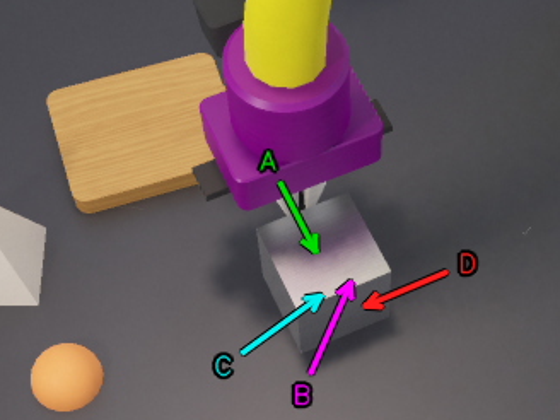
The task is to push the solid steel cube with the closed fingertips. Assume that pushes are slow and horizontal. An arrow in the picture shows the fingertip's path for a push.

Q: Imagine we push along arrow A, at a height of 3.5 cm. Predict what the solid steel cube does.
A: It slides along with almost no turn.
